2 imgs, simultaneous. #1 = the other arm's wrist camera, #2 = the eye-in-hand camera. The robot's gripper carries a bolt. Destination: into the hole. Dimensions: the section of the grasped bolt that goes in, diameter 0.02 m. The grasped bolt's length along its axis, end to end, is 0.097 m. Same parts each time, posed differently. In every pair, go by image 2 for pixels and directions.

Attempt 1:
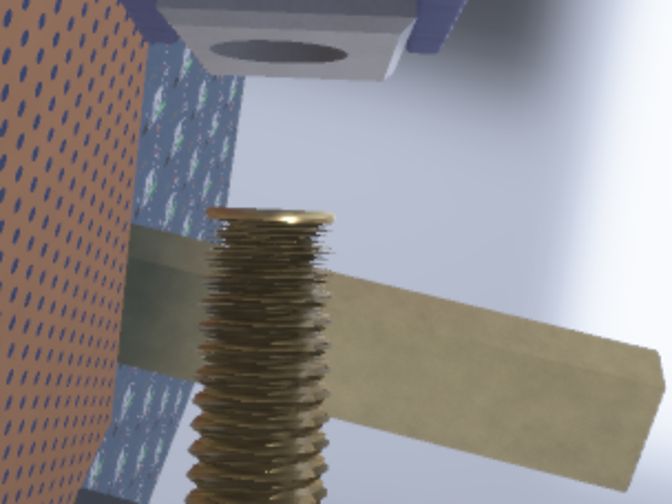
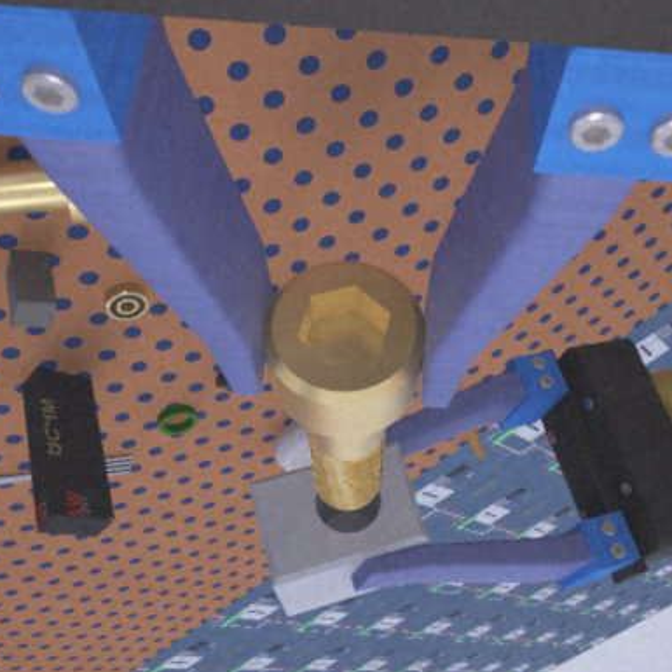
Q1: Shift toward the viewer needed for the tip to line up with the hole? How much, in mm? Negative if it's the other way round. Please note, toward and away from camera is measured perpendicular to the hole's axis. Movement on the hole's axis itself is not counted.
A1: 0
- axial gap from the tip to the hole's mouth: 23 mm

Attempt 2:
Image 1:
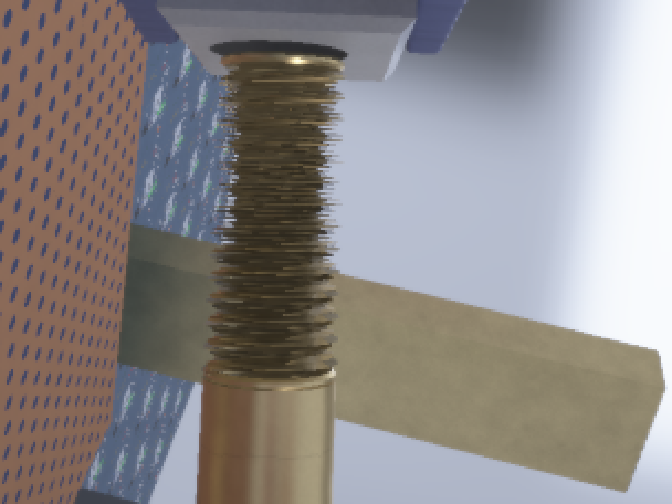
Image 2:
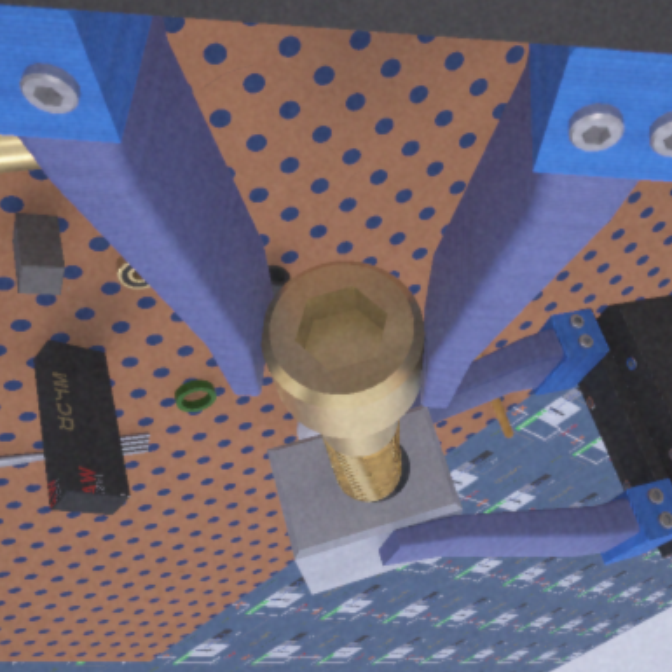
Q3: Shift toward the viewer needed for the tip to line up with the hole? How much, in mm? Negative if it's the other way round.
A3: -1
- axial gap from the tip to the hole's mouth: 1 mm

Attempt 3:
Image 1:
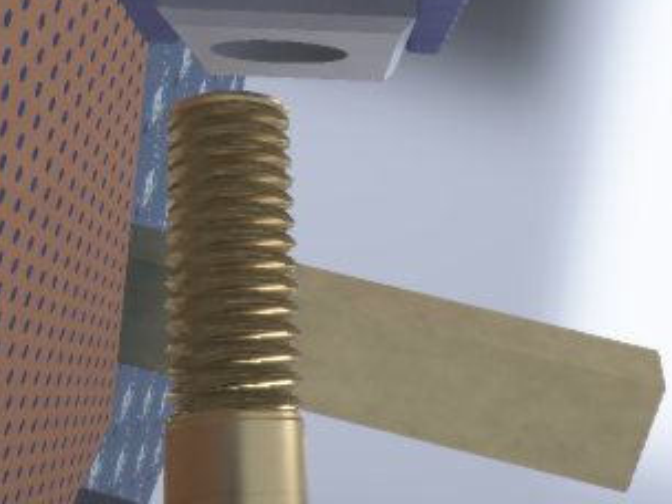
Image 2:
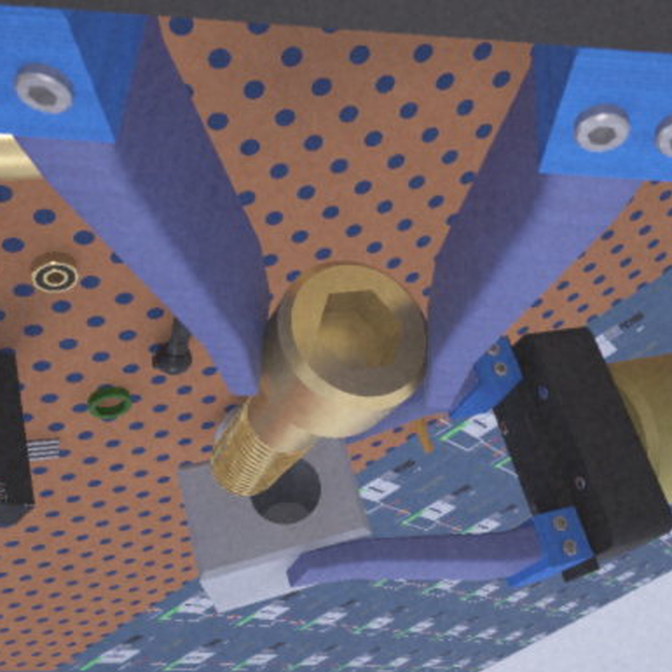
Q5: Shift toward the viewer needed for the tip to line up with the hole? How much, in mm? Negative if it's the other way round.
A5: 7
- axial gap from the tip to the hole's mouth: 8 mm

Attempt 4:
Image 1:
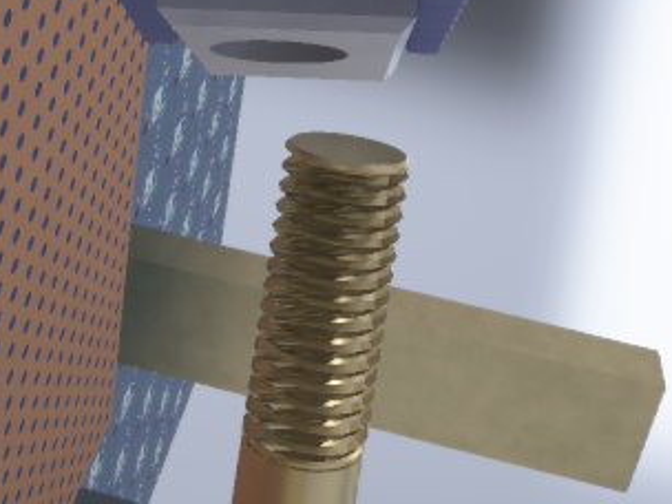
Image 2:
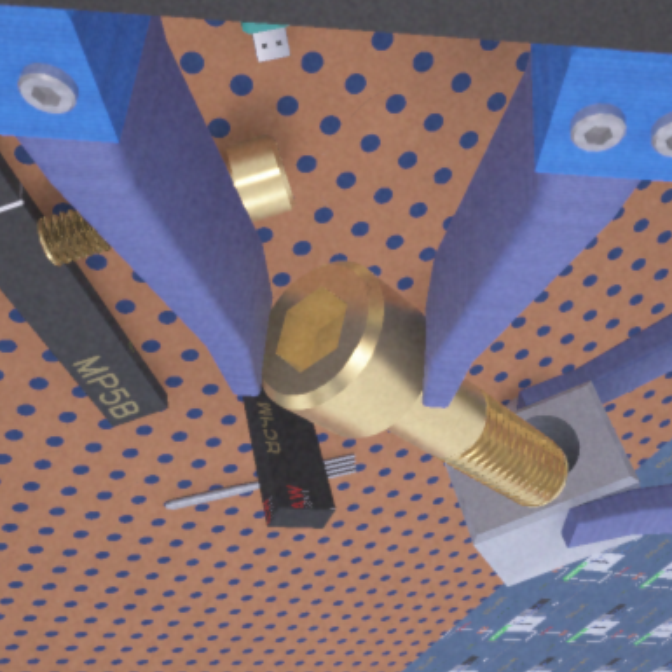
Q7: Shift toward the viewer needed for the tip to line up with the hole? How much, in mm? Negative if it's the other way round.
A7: -11
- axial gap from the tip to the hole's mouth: 14 mm

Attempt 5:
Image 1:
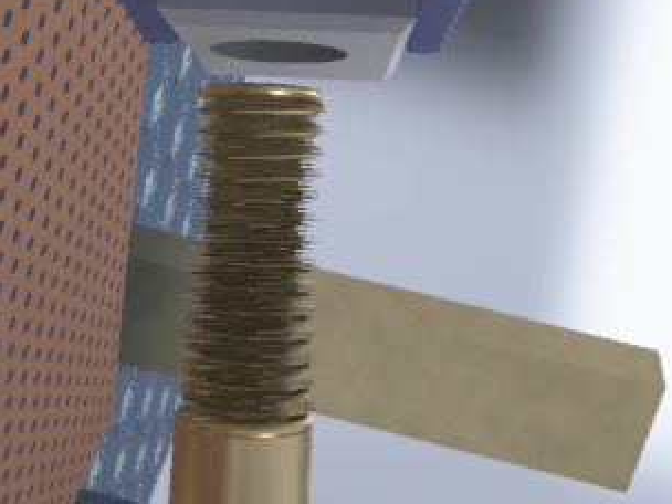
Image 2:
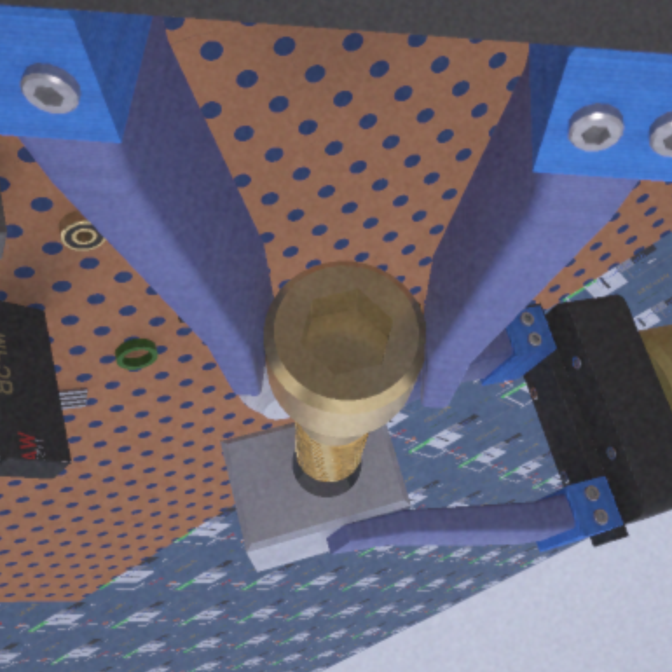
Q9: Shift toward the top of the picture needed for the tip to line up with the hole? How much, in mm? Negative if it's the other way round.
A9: -2
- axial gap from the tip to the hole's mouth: 6 mm
